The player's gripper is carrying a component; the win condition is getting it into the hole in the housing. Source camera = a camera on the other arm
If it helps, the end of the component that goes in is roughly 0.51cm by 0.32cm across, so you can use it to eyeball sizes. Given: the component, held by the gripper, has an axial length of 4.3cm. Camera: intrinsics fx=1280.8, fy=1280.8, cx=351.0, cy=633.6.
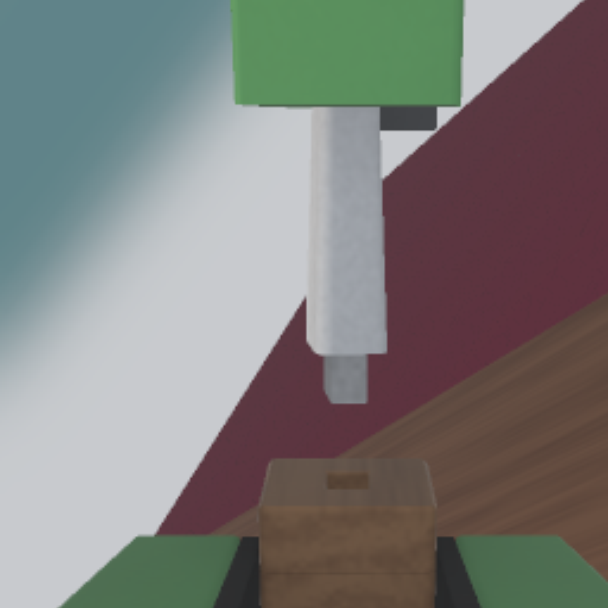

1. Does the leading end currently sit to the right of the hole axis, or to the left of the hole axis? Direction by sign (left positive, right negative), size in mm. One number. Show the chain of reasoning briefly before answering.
Leading end at [345, 398], hole at [347, 480]
Gap along the axis ≈ 6.6 mm
Pushed straight in, it lands at [345, 469]
Its miss has a component of 2.3 px left
Scale that way ≈ 11.01 px/mm
Offset = 2.3 / 11.01 = 0.2 mm
Final answer: +0.2

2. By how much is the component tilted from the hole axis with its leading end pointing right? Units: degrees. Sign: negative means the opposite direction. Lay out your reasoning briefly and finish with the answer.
Leading end at [345, 398]
20 mm back along its center line: [345, 162]
If it were straight, that would be at [345, 162]
The difference has a component of 0.0 px right
At about 11.85 px/mm, that's 0.0 / 11.85 = 0.0 mm
Its rear end leans asin(0.0 / 20) = 0° that way
Final answer: 0

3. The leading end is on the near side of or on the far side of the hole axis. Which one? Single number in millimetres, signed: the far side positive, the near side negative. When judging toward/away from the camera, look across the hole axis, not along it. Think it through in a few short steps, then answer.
Leading end at [345, 398], hole at [347, 480]
Gap along the axis ≈ 6.6 mm
Pushed straight in, it lands at [345, 469]
Its miss has a component of 10.7 px to the far side
Scale that way ≈ 2.86 px/mm
Offset = 10.7 / 2.86 = 3.7 mm
Final answer: +3.7

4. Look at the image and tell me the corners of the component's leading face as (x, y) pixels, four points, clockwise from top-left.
[324, 393], [358, 392], [367, 403], [331, 404]

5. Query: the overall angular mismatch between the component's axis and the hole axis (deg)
0 deg
